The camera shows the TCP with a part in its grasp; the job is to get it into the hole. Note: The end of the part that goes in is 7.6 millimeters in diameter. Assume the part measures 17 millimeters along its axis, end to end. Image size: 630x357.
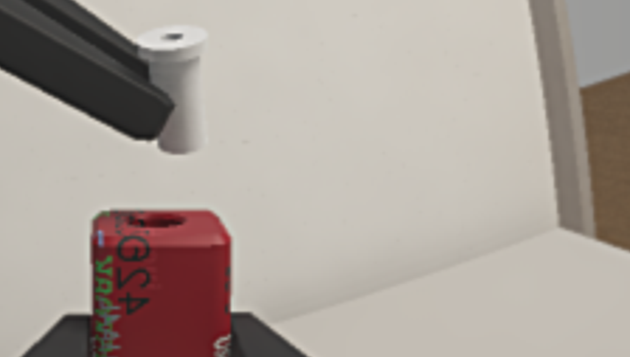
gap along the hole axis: 11.8 mm

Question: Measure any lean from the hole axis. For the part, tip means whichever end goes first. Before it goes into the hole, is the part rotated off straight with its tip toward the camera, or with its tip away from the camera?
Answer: It's rotated with its tip away from the camera.

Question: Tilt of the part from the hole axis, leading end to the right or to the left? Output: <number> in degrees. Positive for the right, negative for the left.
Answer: +6

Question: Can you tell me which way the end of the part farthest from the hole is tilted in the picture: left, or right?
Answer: Left
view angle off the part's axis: 65°
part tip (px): (182, 143)
